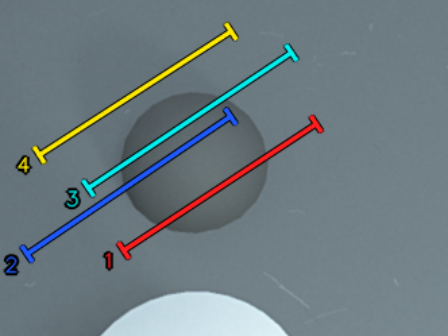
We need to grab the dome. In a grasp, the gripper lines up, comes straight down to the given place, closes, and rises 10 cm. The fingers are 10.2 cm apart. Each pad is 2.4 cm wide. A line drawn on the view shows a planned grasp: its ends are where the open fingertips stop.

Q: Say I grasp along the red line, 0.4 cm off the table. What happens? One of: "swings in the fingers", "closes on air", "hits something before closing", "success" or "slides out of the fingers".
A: success
